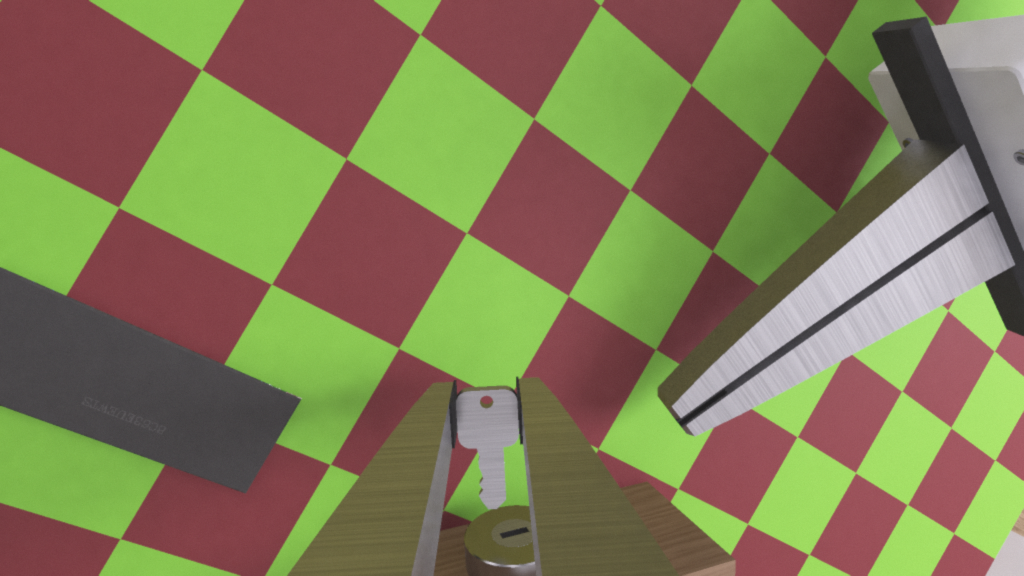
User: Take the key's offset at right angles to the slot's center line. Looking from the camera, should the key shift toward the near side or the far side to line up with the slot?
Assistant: Far side
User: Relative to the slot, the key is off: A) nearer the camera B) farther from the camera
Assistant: A
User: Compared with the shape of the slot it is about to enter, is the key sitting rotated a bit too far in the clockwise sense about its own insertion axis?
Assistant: Yes
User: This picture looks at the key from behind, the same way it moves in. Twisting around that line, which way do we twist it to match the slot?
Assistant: Counterclockwise.
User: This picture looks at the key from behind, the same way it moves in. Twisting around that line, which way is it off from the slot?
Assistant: Clockwise.
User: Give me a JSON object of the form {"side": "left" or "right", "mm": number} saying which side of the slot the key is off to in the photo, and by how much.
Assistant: {"side": "left", "mm": 6.4}
